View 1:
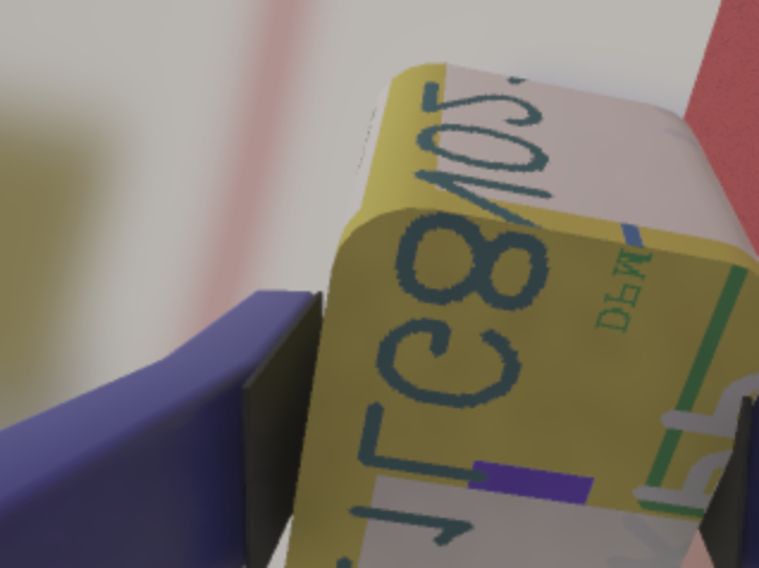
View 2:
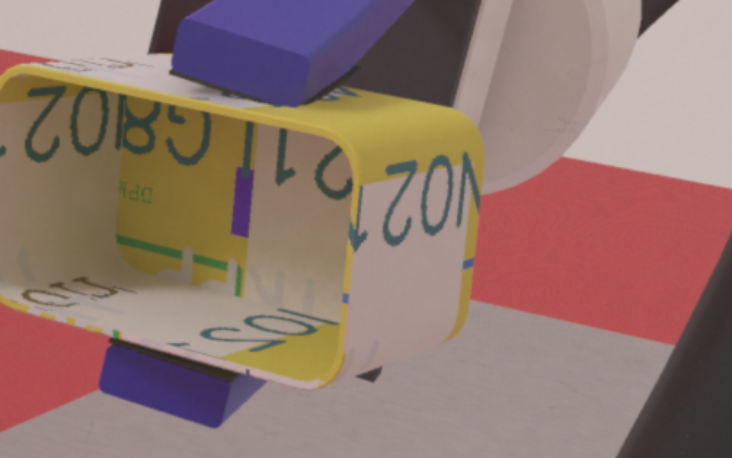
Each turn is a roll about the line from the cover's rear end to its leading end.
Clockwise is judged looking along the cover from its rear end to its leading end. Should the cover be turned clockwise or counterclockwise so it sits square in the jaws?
counterclockwise

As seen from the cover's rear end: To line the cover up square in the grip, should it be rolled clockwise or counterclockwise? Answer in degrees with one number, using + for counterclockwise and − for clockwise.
+11

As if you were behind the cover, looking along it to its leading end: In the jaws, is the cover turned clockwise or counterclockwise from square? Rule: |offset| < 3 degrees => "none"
clockwise

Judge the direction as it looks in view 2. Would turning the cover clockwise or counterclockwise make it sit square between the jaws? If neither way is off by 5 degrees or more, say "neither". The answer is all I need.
clockwise
